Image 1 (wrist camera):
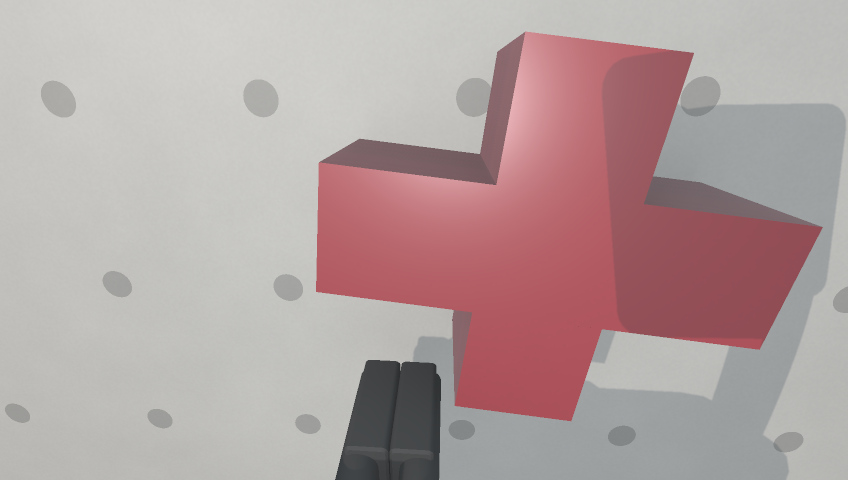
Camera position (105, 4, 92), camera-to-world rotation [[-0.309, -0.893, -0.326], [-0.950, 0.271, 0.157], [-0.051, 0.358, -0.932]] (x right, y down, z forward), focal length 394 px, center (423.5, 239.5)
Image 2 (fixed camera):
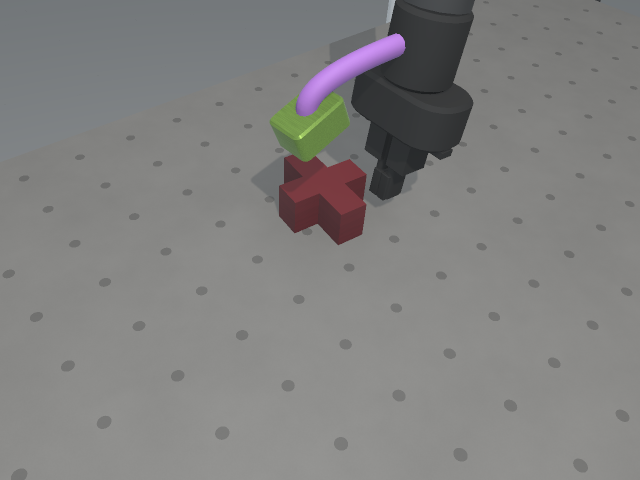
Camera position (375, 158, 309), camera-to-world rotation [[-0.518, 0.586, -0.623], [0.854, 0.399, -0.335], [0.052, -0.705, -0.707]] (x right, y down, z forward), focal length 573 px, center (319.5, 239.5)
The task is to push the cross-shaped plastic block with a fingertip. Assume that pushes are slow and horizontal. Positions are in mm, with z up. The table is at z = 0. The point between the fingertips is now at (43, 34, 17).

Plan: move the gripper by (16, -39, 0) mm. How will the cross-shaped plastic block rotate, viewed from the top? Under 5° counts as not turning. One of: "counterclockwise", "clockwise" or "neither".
counterclockwise

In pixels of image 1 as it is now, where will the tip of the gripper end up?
(551, 294)

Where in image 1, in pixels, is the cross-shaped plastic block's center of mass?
(533, 230)

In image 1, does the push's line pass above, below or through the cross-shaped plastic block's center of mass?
Below it

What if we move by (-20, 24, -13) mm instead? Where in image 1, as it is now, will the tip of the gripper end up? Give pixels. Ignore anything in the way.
(353, 428)

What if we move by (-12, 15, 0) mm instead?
(360, 440)

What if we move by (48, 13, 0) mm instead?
(266, 228)
